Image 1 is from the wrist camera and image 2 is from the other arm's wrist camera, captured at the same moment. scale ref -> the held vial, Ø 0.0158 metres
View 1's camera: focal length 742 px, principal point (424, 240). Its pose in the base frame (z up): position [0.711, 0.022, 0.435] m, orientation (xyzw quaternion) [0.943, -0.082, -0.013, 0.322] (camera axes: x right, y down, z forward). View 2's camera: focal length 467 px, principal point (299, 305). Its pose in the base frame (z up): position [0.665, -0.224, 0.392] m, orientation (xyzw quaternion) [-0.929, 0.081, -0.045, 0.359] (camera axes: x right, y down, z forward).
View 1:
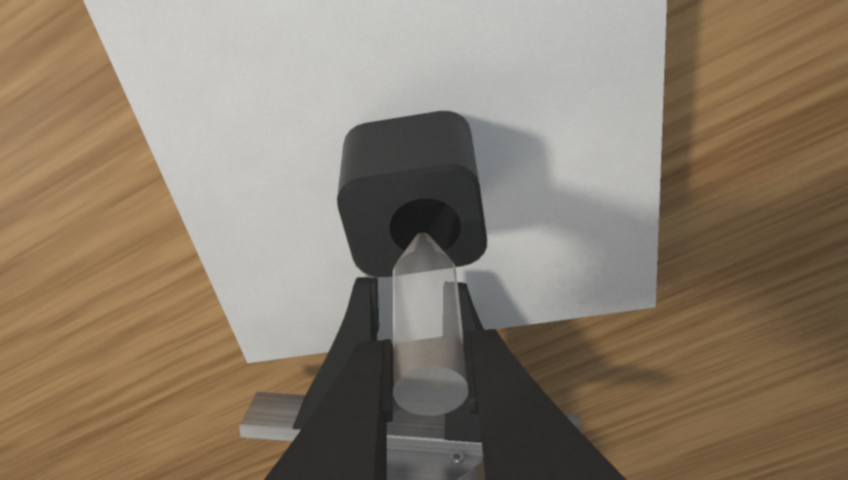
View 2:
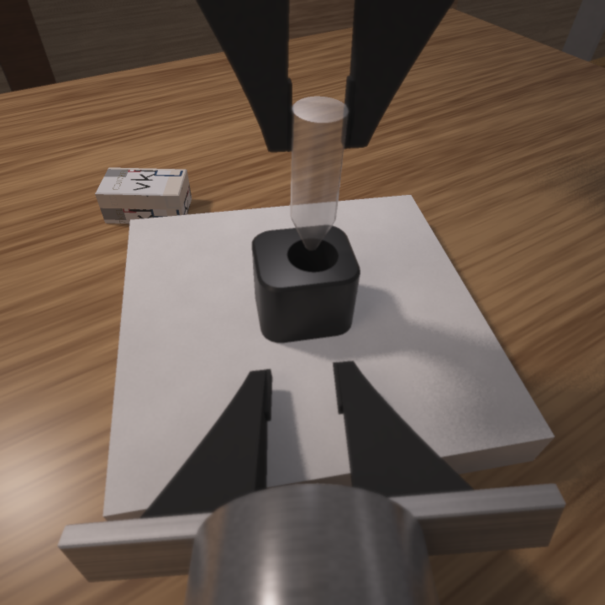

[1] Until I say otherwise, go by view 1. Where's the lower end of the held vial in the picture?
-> (422, 238)

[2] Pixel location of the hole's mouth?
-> (425, 227)

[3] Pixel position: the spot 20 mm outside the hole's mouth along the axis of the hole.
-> (427, 276)

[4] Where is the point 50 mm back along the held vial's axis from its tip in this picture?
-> (430, 386)

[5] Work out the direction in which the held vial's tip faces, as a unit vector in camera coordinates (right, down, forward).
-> [-0.03, -0.62, 0.78]

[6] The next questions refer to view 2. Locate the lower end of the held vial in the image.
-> (311, 246)

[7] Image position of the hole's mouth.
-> (312, 254)

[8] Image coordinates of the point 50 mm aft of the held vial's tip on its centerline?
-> (320, 114)

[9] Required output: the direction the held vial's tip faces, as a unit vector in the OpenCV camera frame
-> [-0.03, 0.66, 0.75]

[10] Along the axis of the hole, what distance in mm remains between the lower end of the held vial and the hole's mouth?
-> 4 mm

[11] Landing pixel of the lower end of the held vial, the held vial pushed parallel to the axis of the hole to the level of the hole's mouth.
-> (310, 255)

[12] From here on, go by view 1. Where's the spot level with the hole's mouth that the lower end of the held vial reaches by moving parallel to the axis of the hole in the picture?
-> (422, 229)

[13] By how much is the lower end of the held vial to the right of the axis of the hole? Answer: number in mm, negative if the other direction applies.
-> -1

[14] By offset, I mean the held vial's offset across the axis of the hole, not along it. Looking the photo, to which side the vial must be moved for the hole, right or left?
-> Right

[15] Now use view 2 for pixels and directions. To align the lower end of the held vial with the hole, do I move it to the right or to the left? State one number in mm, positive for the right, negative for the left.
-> 1

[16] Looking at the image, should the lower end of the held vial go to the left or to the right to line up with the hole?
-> Right
